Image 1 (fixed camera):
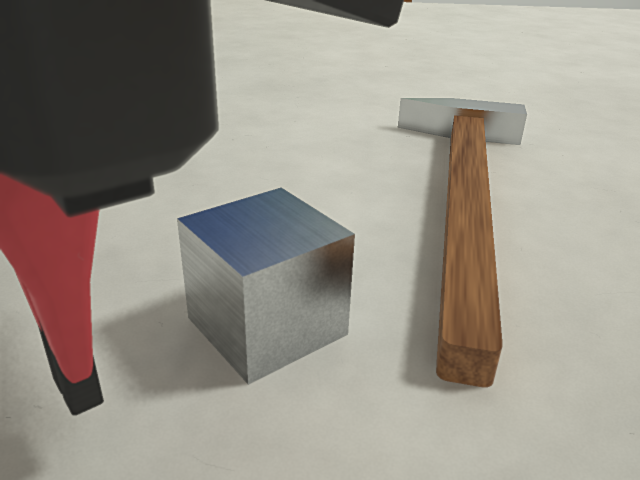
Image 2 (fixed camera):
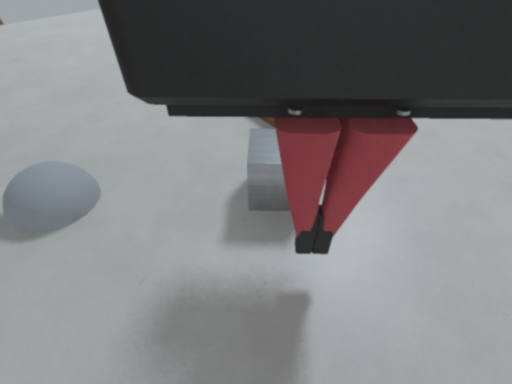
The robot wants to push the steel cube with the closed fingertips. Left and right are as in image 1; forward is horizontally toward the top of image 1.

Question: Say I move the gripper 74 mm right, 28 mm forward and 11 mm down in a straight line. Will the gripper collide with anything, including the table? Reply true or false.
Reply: true
